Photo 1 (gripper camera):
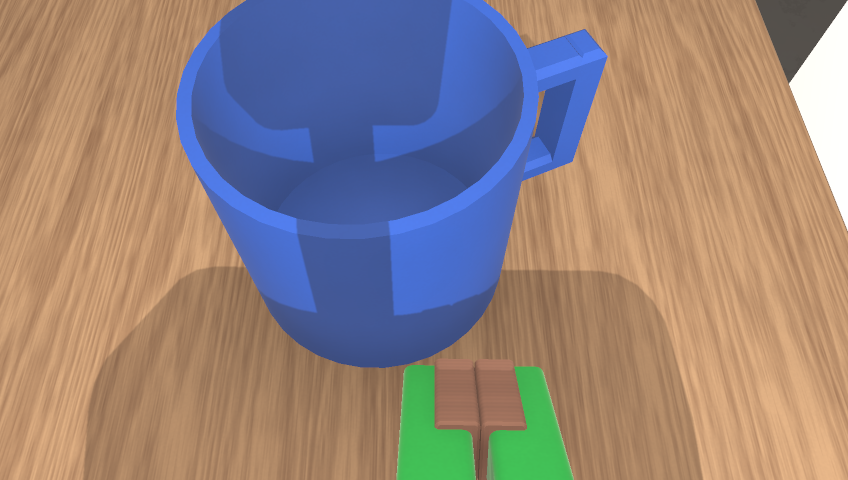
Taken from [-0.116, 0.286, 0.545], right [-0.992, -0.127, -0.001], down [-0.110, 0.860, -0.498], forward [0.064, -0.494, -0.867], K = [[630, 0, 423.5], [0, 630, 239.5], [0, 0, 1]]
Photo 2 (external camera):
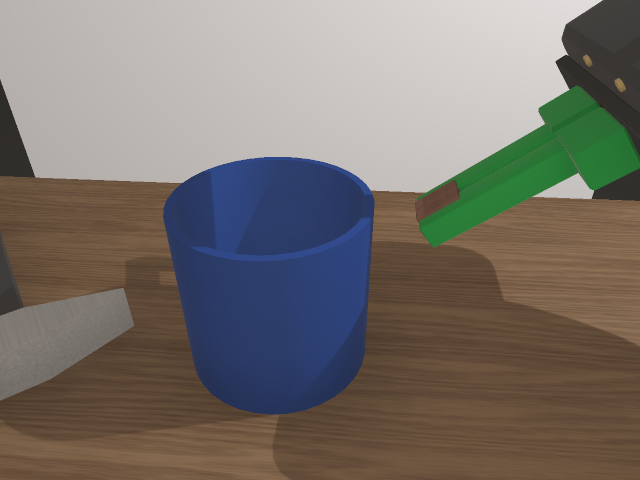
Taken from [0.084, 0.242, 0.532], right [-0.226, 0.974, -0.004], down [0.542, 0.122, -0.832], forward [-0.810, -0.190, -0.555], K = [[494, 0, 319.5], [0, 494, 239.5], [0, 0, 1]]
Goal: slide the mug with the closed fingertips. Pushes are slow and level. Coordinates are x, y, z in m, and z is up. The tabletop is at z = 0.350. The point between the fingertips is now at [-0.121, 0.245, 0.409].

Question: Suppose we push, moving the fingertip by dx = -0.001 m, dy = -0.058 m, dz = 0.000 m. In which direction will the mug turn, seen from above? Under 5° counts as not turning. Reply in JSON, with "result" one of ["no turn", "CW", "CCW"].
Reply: {"result": "CCW"}

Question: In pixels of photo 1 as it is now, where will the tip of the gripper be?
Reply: [497, 173]
